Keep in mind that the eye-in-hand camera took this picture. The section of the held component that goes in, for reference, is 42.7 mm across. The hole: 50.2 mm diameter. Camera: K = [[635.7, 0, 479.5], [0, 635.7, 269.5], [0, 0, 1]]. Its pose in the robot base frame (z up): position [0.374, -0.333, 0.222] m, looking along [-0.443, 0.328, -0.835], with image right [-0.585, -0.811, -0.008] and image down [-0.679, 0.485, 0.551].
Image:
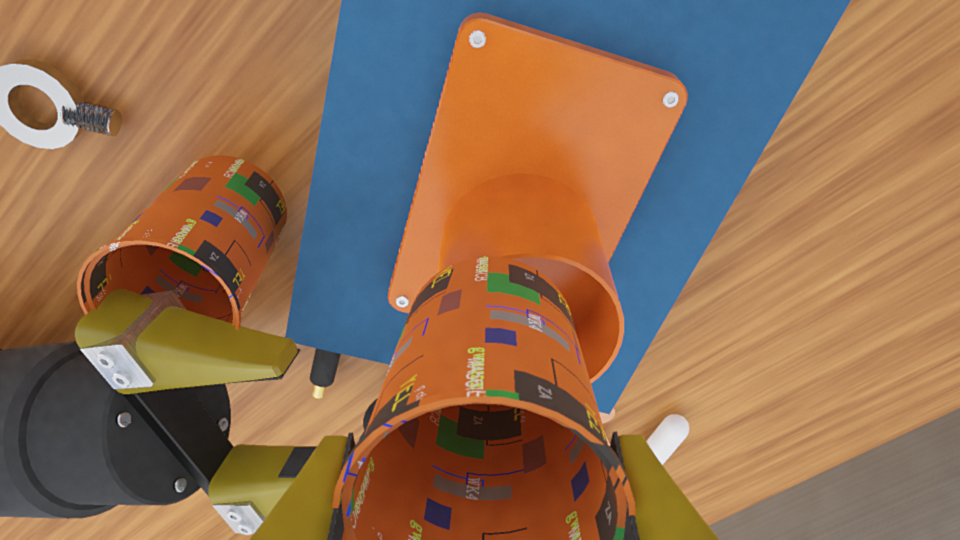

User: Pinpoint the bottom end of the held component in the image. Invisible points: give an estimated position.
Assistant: [489, 335]
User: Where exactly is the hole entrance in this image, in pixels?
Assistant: [527, 334]
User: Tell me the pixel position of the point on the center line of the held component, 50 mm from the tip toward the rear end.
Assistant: [485, 459]
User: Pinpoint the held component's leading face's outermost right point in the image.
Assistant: [573, 331]
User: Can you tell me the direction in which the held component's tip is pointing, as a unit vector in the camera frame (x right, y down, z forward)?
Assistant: [0.03, -0.36, 0.93]
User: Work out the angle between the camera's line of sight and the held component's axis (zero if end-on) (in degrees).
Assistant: 27°
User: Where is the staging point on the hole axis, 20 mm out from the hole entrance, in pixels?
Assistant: [531, 386]
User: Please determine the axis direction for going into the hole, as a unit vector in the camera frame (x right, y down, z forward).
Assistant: [0.01, -0.55, 0.83]
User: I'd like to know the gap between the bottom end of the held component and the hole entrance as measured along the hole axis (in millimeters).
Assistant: 9.0 mm
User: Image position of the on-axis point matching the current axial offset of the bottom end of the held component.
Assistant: [529, 356]
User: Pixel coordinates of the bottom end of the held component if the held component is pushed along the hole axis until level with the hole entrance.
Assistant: [489, 313]
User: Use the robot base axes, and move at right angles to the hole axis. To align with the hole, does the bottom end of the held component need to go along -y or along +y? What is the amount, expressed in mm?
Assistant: -y, 4.2 mm
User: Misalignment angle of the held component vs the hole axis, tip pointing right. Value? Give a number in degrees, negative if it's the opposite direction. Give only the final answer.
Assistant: +1
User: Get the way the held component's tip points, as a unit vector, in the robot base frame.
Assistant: [-0.19, 0.11, -0.98]
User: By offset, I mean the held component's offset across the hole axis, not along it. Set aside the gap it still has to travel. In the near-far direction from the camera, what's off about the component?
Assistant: It's too near the camera.
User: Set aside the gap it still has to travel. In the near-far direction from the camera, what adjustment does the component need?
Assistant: Move it farther from the camera.
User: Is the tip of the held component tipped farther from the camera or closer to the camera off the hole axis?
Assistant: farther
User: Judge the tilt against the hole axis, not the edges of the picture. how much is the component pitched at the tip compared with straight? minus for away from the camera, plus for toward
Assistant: -12°
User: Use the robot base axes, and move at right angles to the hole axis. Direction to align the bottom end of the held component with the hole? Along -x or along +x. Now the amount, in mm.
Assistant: -x, 11.9 mm
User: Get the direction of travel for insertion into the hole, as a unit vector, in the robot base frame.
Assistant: [0.00, 0.00, -1.00]
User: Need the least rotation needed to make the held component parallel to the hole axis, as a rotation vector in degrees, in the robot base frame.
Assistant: [-6, -11, 0]
